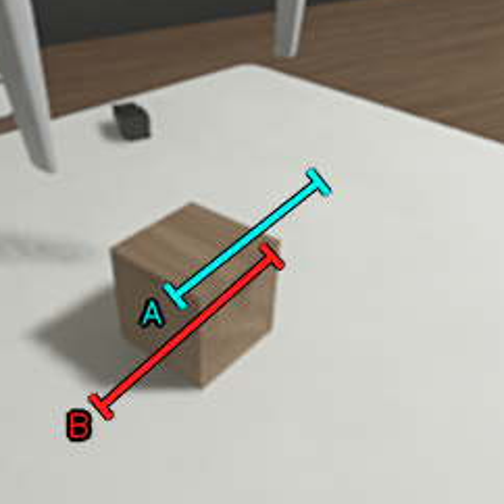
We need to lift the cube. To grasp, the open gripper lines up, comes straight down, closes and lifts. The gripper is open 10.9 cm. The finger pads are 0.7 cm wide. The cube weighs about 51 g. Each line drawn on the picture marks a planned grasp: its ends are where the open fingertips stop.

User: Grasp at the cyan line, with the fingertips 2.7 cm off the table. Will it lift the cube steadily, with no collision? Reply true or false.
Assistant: false
